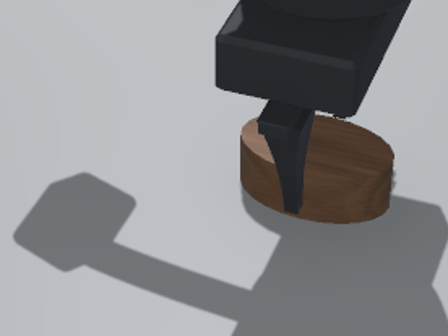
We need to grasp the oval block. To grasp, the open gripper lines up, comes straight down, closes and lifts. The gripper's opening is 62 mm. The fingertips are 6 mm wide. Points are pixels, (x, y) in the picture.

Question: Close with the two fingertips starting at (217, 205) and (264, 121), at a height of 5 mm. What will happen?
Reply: A finger catches its edge, and pushes it aside.
